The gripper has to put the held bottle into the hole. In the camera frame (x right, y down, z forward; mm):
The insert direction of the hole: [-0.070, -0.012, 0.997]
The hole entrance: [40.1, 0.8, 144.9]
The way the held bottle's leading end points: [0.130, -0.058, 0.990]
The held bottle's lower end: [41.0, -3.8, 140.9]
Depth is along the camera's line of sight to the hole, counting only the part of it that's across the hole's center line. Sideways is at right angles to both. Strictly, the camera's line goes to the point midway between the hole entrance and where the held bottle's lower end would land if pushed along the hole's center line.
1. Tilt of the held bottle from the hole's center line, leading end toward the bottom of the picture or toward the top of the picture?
Up
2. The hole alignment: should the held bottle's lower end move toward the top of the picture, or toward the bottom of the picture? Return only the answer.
Down
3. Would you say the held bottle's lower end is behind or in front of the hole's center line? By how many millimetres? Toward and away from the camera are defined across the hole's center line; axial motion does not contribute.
0.6 mm behind
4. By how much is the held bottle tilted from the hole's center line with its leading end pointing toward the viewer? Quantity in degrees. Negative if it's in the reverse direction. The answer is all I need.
-11
